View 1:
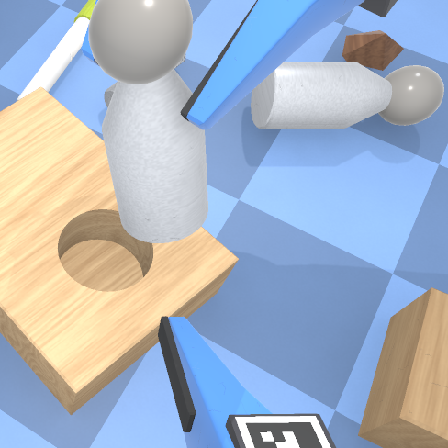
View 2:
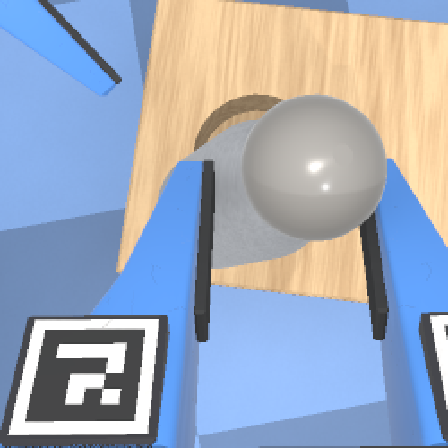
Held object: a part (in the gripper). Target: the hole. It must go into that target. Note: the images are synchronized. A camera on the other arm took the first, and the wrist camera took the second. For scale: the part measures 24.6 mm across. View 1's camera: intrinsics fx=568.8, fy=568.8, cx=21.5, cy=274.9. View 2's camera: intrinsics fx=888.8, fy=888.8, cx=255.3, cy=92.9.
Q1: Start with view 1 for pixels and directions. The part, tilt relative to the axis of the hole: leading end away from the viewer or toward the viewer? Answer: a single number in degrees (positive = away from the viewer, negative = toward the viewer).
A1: -7

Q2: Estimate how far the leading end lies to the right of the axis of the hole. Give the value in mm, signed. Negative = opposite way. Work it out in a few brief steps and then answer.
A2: Leading end at (163, 212), hole at (105, 248)
Gap along the axis ≈ 14.4 mm
Pushed straight in, it lands at (154, 238)
Its miss has a component of 44.1 px to the right
Scale that way ≈ 3.29 px/mm
Offset = 44.1 / 3.29 = 13.4 mm
Final answer: 13.4

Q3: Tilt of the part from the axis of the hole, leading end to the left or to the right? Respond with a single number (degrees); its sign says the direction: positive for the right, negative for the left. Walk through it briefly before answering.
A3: Leading end at (163, 212)
50 mm back along its center line: (142, 53)
If it were straight, that would be at (211, 77)
The difference has a component of 73.3 px to the left
At about 4.7 px/mm, that's 73.3 / 4.7 = 15.6 mm
Its rear end leans asin(15.6 / 50) = 18° that way, so its leading end points to the right
Final answer: 18

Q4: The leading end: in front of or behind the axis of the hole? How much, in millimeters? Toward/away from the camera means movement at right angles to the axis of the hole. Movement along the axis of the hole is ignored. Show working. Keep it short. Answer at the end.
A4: Leading end at (163, 212), hole at (105, 248)
Gap along the axis ≈ 14.4 mm
Pushed straight in, it lands at (154, 238)
Its miss has a component of 22.3 px away from the viewer
Scale that way ≈ 2.76 px/mm
Offset = 22.3 / 2.76 = 8.1 mm
Final answer: 8.1 mm behind

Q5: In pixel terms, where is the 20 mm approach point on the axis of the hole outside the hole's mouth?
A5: (113, 211)

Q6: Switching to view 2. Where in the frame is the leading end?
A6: (214, 209)

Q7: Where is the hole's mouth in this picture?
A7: (257, 157)

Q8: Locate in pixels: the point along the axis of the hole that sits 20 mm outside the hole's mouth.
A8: (255, 142)

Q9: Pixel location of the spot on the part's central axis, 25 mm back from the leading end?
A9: (251, 193)

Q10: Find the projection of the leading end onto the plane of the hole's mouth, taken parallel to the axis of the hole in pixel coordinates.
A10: (219, 215)

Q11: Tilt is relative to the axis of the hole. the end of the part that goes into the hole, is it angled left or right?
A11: left

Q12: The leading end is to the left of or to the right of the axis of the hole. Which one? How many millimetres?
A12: 8.6 mm left

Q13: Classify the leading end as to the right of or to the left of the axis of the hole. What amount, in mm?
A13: 8.6 mm left
